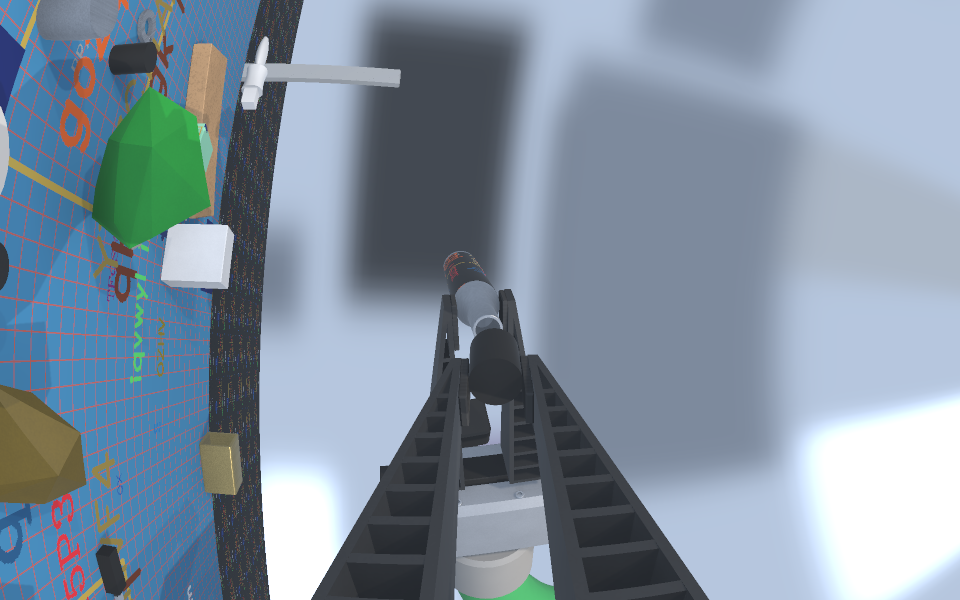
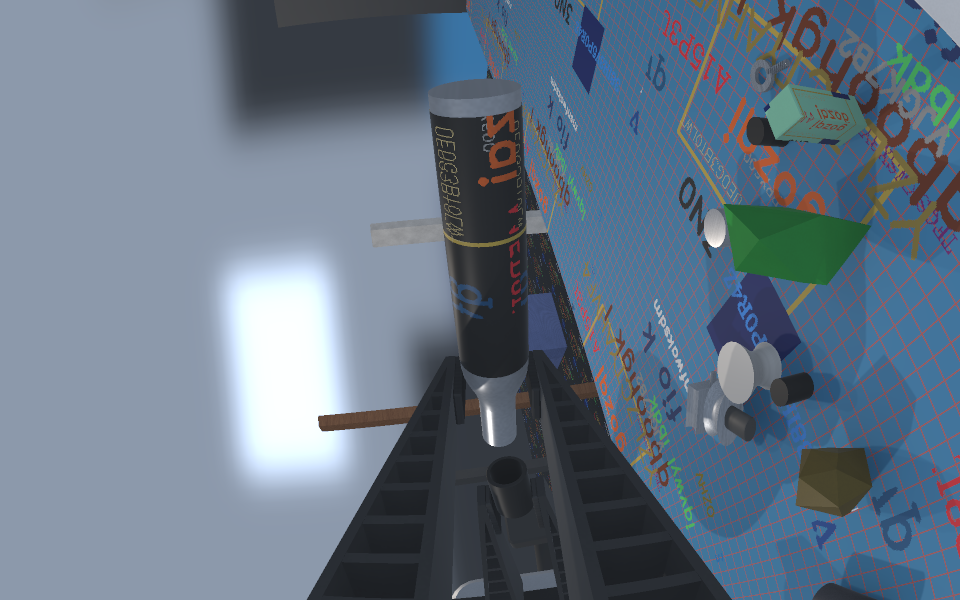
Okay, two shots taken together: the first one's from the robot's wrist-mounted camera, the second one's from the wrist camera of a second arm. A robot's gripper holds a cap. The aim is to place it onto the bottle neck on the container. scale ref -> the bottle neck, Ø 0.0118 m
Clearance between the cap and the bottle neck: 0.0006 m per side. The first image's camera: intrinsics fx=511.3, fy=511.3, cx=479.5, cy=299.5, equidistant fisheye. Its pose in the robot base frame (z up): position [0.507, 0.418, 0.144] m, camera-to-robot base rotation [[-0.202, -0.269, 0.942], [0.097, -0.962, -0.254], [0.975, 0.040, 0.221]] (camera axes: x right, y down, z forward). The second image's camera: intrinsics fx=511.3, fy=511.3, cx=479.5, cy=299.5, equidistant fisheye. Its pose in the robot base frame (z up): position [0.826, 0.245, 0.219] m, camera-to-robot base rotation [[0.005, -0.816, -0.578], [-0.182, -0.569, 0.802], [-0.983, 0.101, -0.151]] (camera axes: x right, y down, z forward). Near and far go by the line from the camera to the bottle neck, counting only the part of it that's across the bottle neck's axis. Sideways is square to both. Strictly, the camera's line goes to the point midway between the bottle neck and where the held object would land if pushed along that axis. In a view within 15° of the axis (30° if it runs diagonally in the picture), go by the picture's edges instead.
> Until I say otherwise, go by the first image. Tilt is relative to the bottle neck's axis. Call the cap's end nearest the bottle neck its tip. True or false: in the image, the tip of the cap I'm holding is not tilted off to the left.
True
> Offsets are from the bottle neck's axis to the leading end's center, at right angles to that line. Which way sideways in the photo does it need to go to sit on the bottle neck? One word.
right
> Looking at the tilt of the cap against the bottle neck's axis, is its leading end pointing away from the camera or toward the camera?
Toward
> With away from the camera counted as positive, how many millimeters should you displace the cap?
2 mm
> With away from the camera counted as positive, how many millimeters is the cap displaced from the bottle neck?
-2 mm
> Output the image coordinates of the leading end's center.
(494, 349)
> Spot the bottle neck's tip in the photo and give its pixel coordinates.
(488, 329)
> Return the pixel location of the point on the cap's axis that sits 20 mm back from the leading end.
(495, 379)
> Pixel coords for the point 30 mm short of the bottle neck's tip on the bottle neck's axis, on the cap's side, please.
(500, 358)
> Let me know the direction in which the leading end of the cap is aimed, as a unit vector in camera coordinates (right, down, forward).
[0.00, -0.36, 0.93]
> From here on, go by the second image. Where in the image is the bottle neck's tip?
(499, 433)
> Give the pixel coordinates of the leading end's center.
(506, 471)
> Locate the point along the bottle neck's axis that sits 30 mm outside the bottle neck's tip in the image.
(502, 481)
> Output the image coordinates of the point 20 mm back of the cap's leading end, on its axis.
(514, 500)
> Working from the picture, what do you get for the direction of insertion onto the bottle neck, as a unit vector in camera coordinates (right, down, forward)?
[-0.07, -0.81, -0.59]
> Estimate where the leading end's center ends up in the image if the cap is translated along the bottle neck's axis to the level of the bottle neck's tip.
(503, 429)
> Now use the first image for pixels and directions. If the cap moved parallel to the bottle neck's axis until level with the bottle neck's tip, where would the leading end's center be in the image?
(483, 325)
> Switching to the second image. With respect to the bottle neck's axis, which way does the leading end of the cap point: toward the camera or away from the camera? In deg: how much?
Away, 5°
